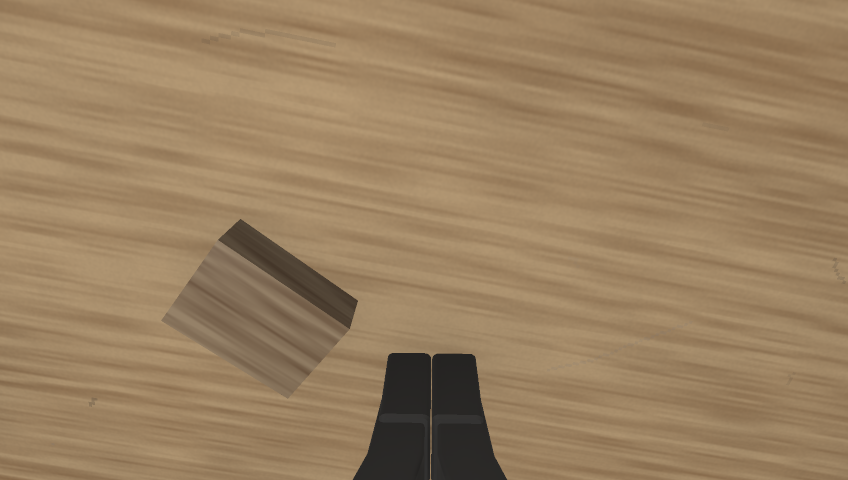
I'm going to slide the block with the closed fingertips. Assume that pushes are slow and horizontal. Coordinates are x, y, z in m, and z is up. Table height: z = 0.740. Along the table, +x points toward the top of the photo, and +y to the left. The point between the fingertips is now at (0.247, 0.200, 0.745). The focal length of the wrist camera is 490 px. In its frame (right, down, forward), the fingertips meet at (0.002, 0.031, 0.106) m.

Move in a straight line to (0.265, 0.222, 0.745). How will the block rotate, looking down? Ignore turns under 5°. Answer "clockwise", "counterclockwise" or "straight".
counterclockwise

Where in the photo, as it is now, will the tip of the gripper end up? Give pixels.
(320, 309)

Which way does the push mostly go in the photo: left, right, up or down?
left

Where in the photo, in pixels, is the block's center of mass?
(264, 310)

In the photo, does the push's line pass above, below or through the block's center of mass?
Above it

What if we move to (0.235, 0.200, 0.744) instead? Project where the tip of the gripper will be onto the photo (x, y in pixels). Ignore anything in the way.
(431, 425)

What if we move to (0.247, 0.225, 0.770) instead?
(284, 478)

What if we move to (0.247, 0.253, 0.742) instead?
(192, 375)
